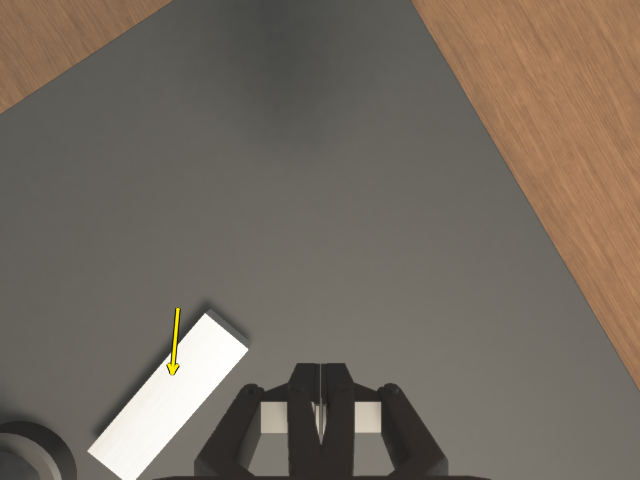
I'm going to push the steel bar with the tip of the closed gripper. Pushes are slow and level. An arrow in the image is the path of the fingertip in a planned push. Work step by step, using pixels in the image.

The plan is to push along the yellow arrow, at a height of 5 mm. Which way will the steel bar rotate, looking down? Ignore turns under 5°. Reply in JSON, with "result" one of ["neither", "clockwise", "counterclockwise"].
Center of mass: (170, 396)
Path: (177, 309) to (172, 373)
Looking along the push, its line passes 1 mm right of the center of mass.
The fingertip meets that side 56° from head-on, so it slides along it, and the force ends up left of the center of mass.
That turns it clockwise.
Answer: {"result": "clockwise"}
